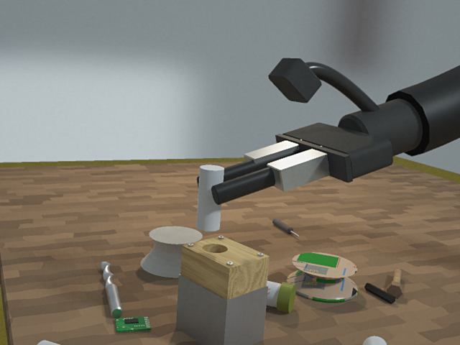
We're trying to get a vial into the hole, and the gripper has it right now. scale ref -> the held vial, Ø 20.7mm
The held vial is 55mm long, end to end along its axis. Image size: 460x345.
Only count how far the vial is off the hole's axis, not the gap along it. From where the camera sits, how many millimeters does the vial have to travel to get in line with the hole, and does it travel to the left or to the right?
7.5 mm, to the right

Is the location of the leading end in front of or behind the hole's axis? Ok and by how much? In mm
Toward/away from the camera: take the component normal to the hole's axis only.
Can't tell exactly from this view: somewhere between 1.0 mm in front and 10.0 mm behind. I'd look again from closer, or from another side.
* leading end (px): (207, 228)
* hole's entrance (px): (214, 248)
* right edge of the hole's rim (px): (227, 249)
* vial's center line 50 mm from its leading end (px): (211, 172)
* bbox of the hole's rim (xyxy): [202, 243, 227, 253]
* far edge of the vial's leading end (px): (208, 224)
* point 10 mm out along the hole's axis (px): (215, 237)
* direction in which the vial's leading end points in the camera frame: [-0.08, 0.97, 0.22]
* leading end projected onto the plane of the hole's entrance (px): (206, 247)
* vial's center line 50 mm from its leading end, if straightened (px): (211, 172)
